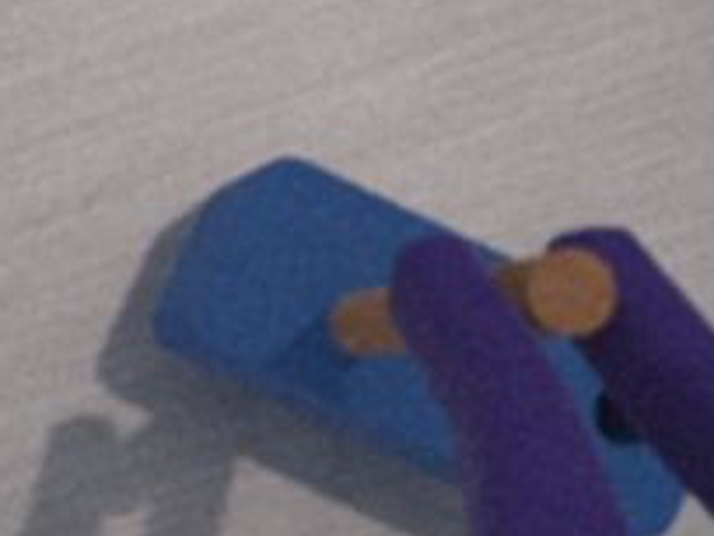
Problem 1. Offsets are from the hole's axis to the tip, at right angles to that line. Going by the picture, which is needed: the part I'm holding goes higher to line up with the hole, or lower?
lower

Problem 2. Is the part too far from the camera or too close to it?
Too close to the camera, by 31 mm.

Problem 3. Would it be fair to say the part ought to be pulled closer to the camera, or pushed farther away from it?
pushed

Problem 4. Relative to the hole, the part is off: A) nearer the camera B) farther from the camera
A
